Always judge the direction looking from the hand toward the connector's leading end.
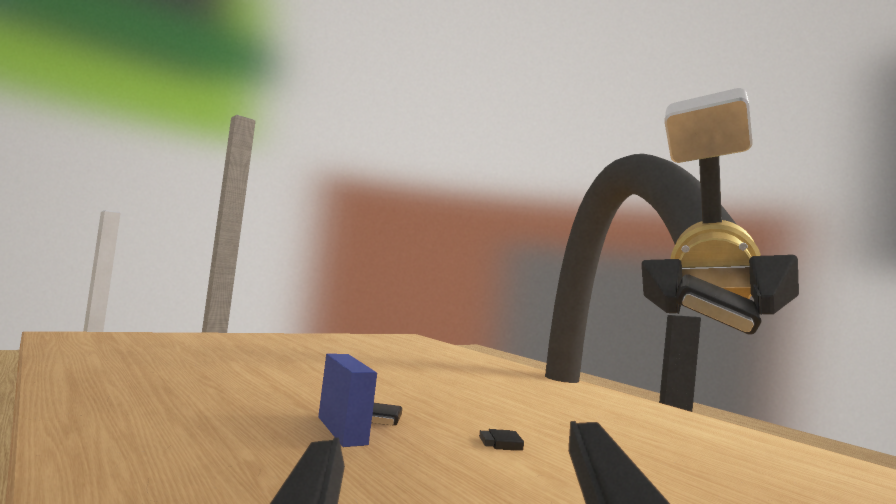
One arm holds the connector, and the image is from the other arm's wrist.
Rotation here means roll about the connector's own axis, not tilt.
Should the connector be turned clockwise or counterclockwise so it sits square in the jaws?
clockwise
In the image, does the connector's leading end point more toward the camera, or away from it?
toward
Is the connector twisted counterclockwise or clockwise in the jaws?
counterclockwise
